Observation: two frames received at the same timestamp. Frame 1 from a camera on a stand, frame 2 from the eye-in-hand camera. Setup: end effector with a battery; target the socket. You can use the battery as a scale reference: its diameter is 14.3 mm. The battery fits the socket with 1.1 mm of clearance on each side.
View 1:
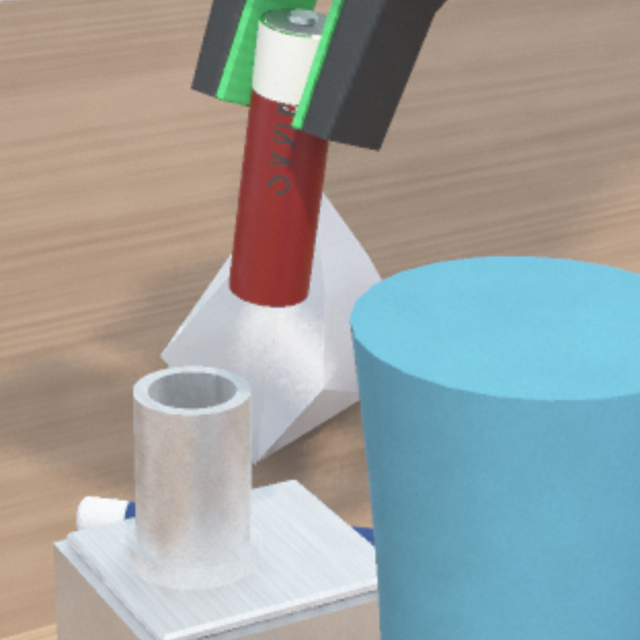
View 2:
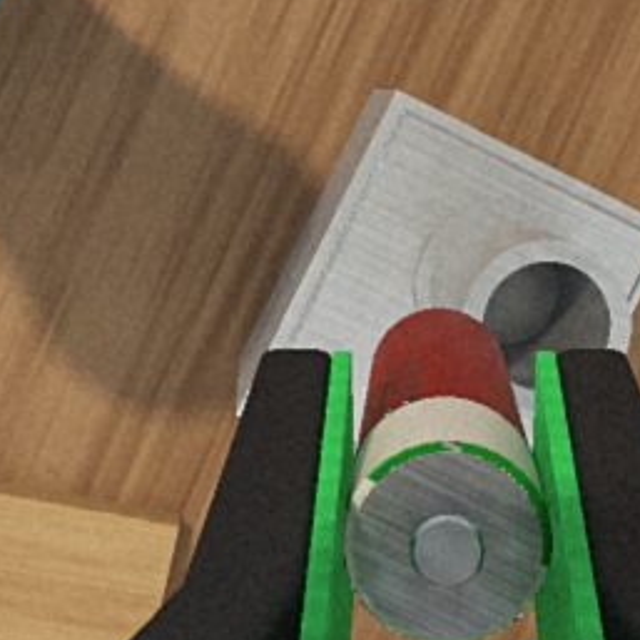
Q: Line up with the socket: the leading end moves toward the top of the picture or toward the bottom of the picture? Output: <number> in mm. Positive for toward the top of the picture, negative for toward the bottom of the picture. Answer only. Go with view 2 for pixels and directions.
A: +0.2
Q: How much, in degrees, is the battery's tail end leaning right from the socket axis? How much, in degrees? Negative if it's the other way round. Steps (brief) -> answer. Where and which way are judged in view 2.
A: Leading end at (438, 373)
50 mm back along its center line: (447, 546)
If it were straight, that would be at (540, 536)
The difference has a component of 92.2 px left
At about 14.64 px/mm, that's 92.2 / 14.64 = 6.3 mm
Its tail end leans asin(6.3 / 50) = 7° that way, so its leading end points right
Final answer: -7
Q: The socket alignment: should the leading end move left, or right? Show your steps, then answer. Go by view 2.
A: Leading end at (438, 373), socket at (546, 326)
Gap along the axis ≈ 23.9 mm
Pushed straight in, it lands at (411, 331)
Its miss has a component of 135.0 px left
Scale that way ≈ 7.92 px/mm
Offset = 135.0 / 7.92 = 17.0 mm
Final answer: Right
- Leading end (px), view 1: (268, 290)
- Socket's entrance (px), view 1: (192, 390)
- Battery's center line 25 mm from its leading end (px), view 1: (284, 160)
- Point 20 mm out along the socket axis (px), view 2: (586, 359)
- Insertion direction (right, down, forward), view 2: [-0.13, -0.08, 0.99]
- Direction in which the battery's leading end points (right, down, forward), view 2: [0.00, -0.09, 1.00]
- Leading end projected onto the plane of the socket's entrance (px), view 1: (267, 412)
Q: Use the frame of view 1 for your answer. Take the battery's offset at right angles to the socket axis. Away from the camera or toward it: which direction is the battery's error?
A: Toward the camera.
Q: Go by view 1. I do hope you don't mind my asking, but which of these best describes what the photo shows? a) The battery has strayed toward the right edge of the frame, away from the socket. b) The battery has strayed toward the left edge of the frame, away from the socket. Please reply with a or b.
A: a
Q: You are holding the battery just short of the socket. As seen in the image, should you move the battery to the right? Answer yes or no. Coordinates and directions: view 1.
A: No
